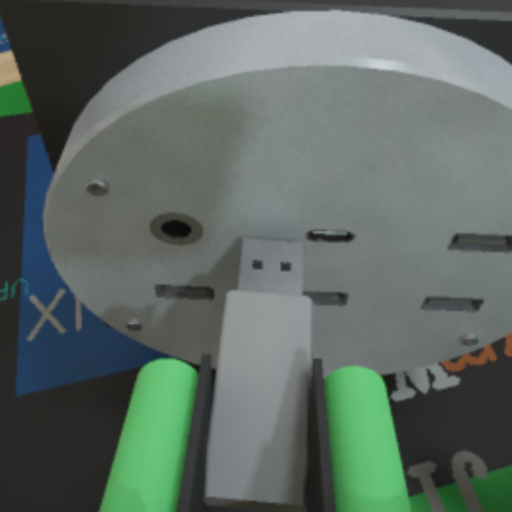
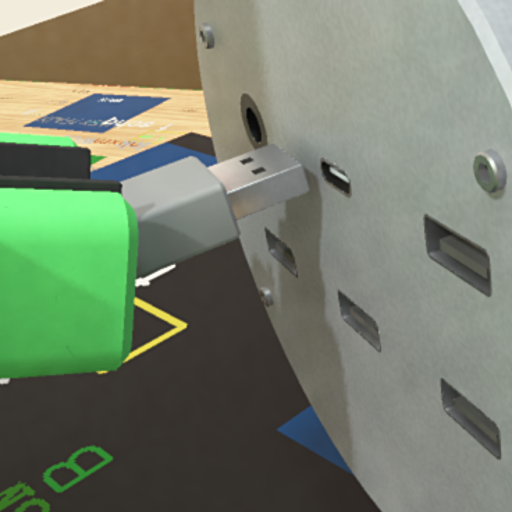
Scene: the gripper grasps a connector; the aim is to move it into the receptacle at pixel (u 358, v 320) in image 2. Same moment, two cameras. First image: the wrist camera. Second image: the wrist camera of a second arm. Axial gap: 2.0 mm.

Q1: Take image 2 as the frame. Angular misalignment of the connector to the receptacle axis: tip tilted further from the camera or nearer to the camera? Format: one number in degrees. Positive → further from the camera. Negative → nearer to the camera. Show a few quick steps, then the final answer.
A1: Tip at (291, 166)
20 mm back along its center line: (165, 214)
If it were straight, that would be at (163, 206)
The difference has a component of 2.2 px further from the camera
At about 1.44 px/mm, that's 2.2 / 1.44 = 1.5 mm
Its rear end leans asin(1.5 / 20) = 4° that way, so its tip points nearer to the camera
=> -4
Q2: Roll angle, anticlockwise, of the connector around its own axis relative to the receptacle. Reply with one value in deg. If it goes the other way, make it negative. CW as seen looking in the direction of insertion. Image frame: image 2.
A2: 1
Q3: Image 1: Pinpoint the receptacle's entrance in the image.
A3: (318, 298)
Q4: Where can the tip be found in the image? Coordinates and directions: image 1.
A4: (273, 245)
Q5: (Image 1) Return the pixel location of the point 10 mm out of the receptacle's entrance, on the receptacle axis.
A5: (320, 340)
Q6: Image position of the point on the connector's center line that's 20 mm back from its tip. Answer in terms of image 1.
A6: (265, 346)
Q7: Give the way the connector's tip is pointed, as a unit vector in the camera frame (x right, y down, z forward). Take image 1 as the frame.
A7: [0.08, -0.75, 0.65]
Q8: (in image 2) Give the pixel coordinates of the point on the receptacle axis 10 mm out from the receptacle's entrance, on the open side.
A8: (301, 343)
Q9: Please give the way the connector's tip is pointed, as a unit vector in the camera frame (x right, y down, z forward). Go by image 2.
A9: [0.86, -0.41, 0.31]
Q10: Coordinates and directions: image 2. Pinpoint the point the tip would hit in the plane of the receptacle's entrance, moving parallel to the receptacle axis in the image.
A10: (303, 162)
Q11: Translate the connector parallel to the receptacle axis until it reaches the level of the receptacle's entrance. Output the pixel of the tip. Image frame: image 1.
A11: (273, 236)
